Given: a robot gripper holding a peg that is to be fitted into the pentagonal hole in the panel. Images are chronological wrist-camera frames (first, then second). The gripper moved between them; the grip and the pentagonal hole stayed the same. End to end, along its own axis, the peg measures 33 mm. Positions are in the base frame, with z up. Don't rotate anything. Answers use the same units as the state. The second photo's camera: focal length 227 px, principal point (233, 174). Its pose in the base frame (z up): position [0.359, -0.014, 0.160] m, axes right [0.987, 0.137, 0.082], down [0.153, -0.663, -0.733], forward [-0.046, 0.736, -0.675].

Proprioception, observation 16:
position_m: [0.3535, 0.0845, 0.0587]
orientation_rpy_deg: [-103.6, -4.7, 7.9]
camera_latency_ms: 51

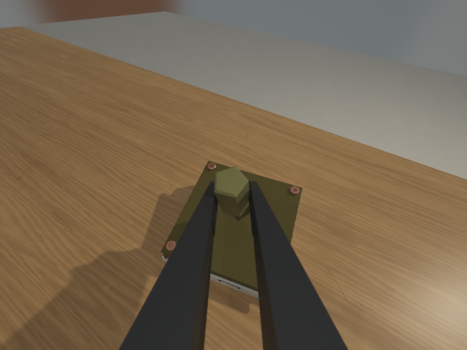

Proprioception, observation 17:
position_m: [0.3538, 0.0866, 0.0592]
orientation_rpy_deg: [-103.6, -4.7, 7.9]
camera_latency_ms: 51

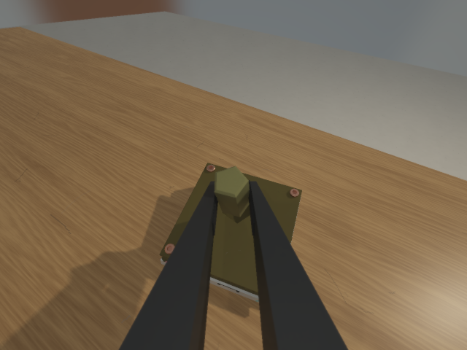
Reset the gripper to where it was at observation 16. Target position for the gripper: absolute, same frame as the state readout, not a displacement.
[0.3535, 0.0845, 0.0587]
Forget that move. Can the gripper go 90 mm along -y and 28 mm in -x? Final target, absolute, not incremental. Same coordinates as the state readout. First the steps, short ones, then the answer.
Now at [0.3538, 0.0866, 0.0592]
Move by [-0.0280, -0.0900, 0.0000]
x: 0.3538 - 0.0280 = 0.3258
y: 0.0866 - 0.0900 = -0.0034
z: 0.0592 + 0.0000 = 0.0592
=> [0.3258, -0.0034, 0.0592]
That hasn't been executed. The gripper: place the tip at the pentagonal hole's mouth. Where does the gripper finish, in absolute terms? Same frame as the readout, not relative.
[0.3555, 0.0974, 0.0420]
